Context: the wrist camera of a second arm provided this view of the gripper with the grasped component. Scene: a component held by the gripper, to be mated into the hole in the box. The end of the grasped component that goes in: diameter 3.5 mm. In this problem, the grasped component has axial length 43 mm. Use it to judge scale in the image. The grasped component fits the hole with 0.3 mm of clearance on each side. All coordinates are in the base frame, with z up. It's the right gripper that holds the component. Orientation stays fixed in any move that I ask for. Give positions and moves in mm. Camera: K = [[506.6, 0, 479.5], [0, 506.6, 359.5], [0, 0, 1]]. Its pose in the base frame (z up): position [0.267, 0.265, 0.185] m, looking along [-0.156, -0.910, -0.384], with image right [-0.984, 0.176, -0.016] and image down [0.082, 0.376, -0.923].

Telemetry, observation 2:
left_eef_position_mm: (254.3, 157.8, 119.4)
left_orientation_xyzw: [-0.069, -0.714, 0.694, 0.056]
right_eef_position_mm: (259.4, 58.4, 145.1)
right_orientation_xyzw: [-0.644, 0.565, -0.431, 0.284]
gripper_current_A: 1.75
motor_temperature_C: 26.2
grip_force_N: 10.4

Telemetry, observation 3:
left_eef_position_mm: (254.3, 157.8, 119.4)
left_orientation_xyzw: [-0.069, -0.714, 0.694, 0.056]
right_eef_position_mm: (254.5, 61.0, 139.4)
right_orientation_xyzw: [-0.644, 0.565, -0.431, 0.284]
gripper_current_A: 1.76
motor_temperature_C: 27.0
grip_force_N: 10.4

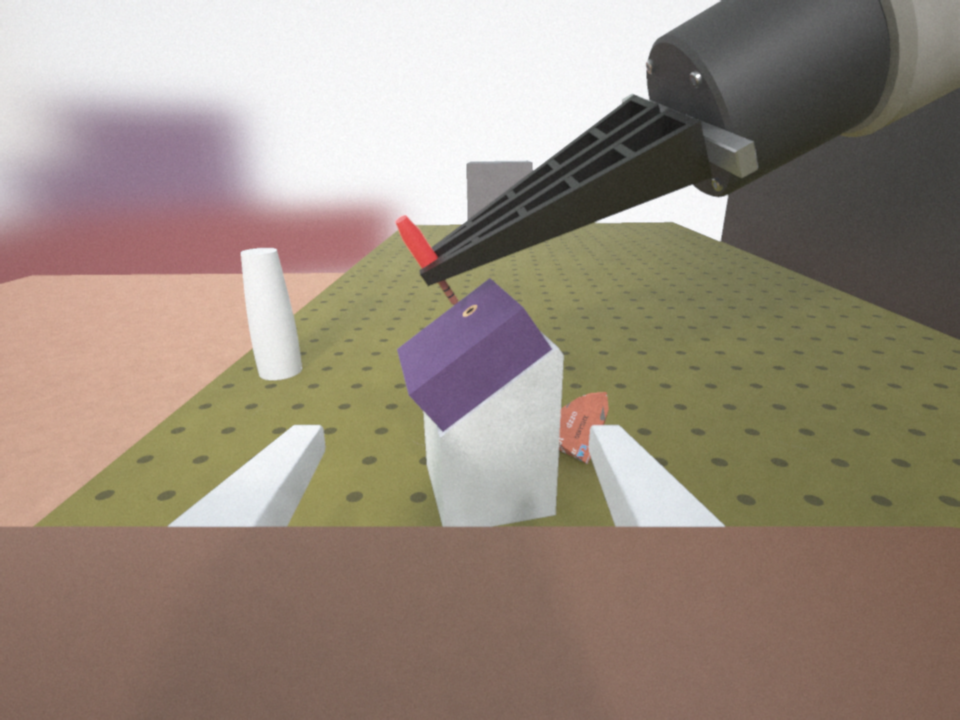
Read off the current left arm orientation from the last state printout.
[-0.069, -0.714, 0.694, 0.056]
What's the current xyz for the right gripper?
(254.5, 61.0, 139.4)
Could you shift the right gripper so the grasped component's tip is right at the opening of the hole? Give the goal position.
(248.4, 61.1, 135.5)
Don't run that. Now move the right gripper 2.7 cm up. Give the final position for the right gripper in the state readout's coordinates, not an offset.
(254.5, 61.0, 166.4)
